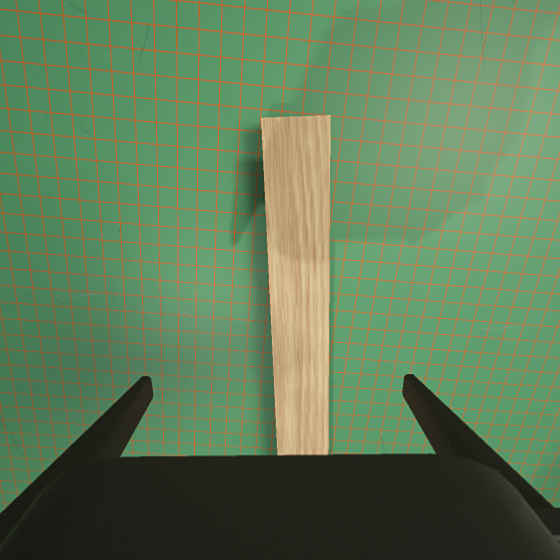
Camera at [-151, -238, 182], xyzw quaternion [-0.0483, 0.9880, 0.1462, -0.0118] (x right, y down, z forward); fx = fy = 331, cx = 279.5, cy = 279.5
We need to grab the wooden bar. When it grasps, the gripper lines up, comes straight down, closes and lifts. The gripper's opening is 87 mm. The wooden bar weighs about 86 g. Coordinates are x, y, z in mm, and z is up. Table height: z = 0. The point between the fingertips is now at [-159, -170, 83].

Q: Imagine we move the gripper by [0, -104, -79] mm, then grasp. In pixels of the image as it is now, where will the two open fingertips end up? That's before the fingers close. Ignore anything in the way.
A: [209, 103] and [388, 103]

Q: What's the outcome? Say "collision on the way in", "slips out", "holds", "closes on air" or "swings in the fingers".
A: closes on air
